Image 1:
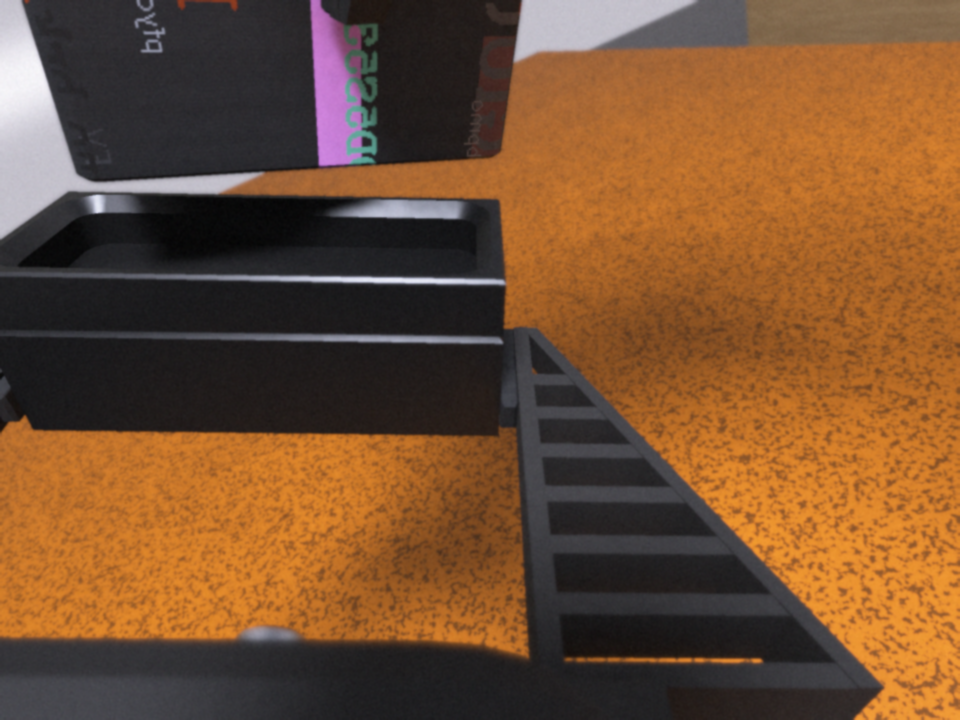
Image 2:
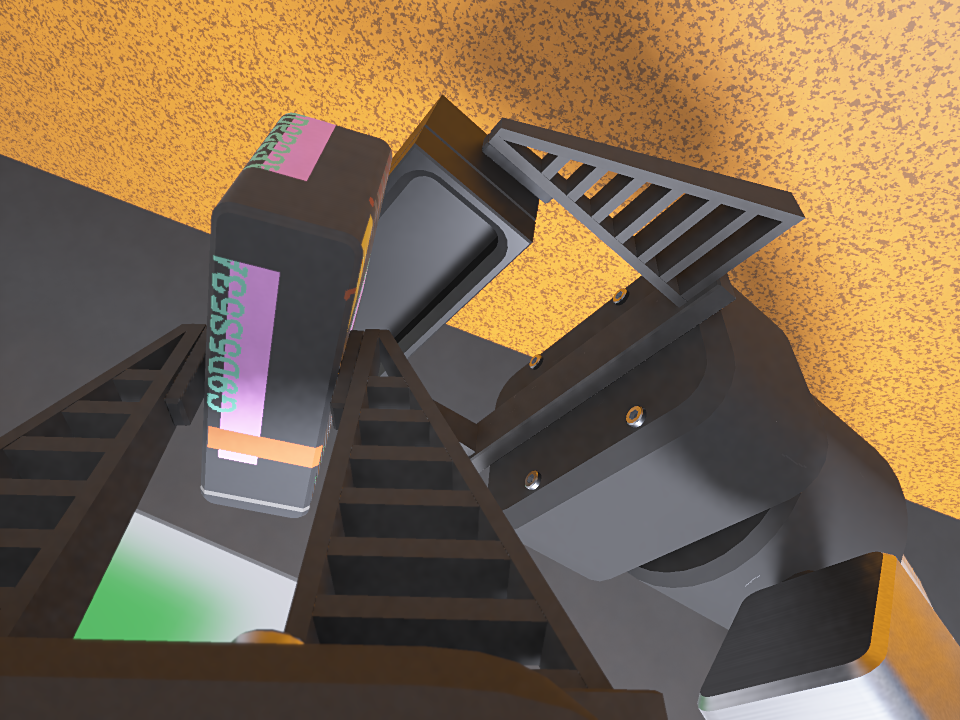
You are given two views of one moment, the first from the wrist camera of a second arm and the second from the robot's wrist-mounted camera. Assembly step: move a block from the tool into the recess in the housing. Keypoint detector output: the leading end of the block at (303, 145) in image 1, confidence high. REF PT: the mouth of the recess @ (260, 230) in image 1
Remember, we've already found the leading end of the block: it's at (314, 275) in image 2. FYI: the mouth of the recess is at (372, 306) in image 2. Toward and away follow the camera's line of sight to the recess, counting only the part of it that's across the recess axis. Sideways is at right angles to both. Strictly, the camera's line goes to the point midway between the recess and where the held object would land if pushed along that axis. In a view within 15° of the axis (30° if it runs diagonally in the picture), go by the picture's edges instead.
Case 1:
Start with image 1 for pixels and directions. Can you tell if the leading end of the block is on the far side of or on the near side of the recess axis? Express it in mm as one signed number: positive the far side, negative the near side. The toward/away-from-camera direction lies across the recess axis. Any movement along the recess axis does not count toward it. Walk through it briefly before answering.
Image 1: leading end at (303, 145), recess at (260, 230)
Image 2: leading end at (314, 275), recess at (372, 306)
Let g be the gap along the axis, d the offset away from image 1's camera, and s the offset to the right in image 1
s ≈ 7.9 mm
In image 1 it looks 11.5 mm out along the axis: 0.92 g + 0.39 d - 0.02 s = 11.5
In image 2 it looks -11.9 mm across the axis (right is positive): -1.0 d - 0.05 s = -11.9
Solving: g = 7.8 mm, d = 11.5 mm
Final answer: 11.5
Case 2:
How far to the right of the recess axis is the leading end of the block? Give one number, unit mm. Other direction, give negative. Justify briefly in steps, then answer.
Leading end at (303, 145), recess at (260, 230)
Gap along the axis ≈ 7.7 mm
Pushed straight in, it lands at (310, 195)
Its miss has a component of 55.2 px right
Scale that way ≈ 7.01 px/mm
Offset = 55.2 / 7.01 = 7.9 mm
Final answer: 7.9
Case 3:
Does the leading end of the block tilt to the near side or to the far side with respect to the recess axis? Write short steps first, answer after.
If it were straight, the block would be seen about 73° from end-on
It's seen about 67° from end-on
Its back end leans 73 - 67 = 6° to the near side, so its leading end points to the far side
Final answer: Far side
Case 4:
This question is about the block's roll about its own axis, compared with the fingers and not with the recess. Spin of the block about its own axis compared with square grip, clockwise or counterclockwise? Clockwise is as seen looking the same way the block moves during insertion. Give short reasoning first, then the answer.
Across its leading end, its midline runs from (87, 155) to (478, 136)
Square in the fingers, that would run from (94, 180) to (456, 119)
So it's rolled about 15° clockwise
Final answer: Clockwise
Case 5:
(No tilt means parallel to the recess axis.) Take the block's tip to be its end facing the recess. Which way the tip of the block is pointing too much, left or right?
It points too much to the left.
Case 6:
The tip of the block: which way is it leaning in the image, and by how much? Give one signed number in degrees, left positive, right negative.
4°
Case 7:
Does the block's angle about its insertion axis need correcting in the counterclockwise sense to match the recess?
No.
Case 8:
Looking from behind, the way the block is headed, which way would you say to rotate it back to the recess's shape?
Clockwise.
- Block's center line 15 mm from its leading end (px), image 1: (296, 36)
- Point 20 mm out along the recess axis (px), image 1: (230, 76)
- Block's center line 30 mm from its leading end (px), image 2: (272, 382)
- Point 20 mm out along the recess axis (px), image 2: (343, 370)
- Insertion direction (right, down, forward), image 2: [0.14, -0.64, 0.75]
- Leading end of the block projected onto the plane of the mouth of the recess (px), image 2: (328, 254)
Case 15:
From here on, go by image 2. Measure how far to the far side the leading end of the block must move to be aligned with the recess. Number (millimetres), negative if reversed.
6.3
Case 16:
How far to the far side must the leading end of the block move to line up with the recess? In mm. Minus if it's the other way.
6.3
